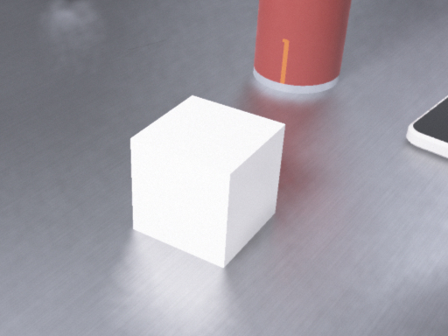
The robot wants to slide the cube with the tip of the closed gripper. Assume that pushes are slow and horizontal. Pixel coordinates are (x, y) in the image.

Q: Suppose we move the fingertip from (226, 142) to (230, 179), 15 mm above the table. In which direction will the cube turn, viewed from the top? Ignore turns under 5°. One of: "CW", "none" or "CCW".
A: CW
